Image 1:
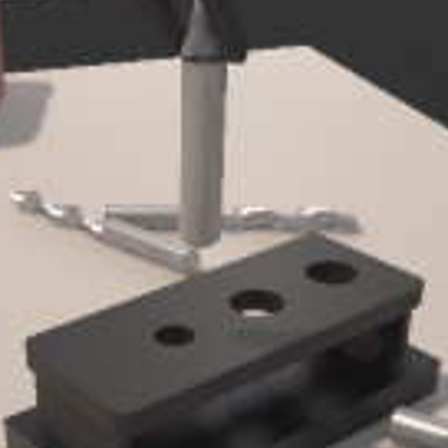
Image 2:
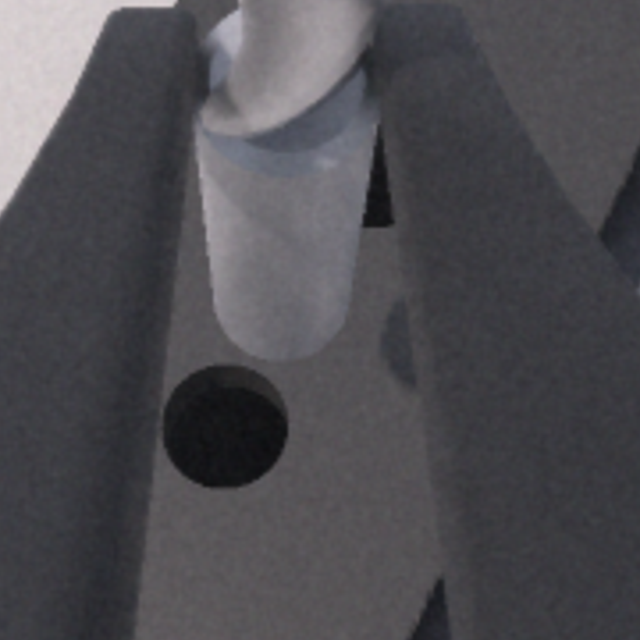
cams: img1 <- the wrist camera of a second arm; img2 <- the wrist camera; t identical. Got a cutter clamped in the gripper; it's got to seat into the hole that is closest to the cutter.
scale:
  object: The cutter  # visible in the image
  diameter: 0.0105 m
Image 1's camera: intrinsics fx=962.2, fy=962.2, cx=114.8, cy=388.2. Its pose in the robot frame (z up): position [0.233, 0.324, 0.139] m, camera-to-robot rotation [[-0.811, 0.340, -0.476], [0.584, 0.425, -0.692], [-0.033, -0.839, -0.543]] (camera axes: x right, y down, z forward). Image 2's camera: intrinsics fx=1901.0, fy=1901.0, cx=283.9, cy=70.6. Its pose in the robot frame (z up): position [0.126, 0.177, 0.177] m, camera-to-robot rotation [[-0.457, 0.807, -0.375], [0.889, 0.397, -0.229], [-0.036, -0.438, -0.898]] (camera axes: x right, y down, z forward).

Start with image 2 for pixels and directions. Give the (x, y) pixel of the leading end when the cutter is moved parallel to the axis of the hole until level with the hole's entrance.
[293, 401]
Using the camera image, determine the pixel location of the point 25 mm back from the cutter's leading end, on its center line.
[283, 204]
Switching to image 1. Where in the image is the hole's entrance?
[174, 335]
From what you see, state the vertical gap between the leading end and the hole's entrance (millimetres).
28.6
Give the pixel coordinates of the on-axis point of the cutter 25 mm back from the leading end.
[202, 148]
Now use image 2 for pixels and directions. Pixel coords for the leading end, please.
[281, 297]
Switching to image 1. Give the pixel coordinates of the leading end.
[200, 239]
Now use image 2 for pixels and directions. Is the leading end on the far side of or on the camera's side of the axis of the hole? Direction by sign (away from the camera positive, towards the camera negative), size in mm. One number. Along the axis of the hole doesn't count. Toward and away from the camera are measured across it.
1.1
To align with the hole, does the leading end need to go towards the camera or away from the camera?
Towards
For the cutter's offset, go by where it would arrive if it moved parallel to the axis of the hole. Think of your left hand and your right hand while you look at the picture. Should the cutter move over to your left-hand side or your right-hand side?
It should move over to the left-hand side.
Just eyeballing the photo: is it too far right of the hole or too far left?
It's too far right.
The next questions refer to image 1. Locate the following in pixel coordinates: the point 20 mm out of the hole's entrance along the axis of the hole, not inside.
[174, 269]
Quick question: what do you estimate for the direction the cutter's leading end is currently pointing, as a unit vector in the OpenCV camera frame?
[0.03, 0.78, 0.62]
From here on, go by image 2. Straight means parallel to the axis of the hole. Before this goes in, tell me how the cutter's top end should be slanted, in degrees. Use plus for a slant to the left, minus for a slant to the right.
+2°
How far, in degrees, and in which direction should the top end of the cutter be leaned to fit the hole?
2° to the left
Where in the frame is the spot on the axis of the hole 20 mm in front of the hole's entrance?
[209, 359]
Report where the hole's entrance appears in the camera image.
[224, 425]
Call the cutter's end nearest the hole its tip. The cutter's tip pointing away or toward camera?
away
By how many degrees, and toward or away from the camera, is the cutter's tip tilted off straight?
5 degrees, away from the camera.
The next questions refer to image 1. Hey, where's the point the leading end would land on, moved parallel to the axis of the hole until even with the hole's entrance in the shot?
[198, 336]
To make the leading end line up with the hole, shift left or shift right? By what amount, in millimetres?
6.6 mm left
